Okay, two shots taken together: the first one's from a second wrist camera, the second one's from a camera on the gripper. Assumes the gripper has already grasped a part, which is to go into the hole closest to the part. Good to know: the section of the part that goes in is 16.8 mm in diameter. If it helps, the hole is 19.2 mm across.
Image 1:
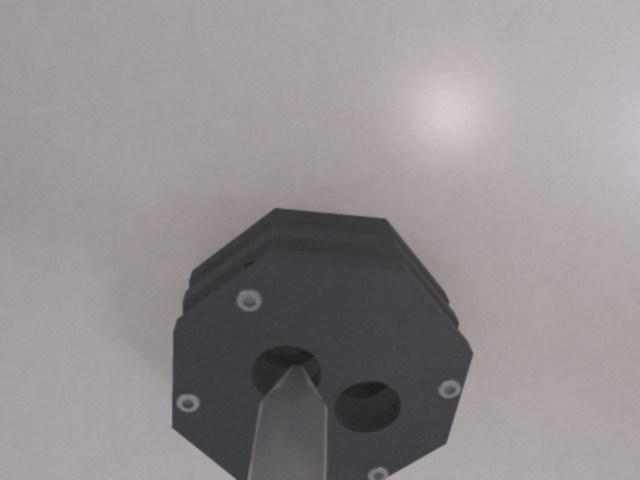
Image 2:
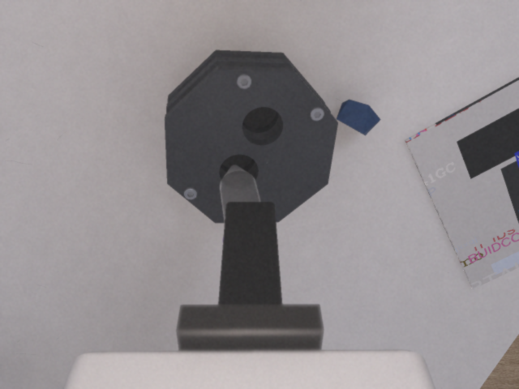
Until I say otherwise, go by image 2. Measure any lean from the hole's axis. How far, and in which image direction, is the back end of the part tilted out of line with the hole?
1.5° to the right
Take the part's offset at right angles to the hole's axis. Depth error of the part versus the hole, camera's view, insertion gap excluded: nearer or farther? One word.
nearer
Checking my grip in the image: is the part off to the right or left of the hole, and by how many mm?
Left, 1.9 mm
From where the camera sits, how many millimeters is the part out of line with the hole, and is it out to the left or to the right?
1.9 mm, to the left
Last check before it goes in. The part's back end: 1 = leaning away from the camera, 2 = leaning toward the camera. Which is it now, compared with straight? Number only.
1
